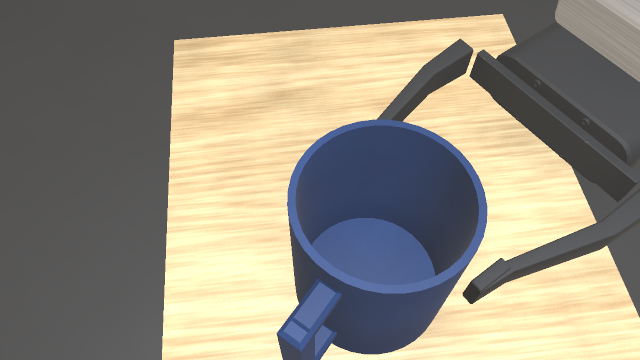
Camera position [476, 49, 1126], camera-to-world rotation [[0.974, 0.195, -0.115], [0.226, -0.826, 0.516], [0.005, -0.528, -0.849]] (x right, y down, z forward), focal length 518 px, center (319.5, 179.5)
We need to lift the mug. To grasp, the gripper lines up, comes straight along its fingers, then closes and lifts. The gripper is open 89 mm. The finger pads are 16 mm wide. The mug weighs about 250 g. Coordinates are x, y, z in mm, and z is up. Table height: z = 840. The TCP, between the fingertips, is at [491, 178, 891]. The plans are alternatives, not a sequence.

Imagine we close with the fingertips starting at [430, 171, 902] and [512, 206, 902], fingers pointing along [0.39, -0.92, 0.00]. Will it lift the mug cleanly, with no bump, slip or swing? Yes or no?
No

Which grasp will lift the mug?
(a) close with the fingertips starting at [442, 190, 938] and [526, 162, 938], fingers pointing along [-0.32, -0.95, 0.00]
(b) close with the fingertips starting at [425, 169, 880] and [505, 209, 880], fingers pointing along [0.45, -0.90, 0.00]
(a)
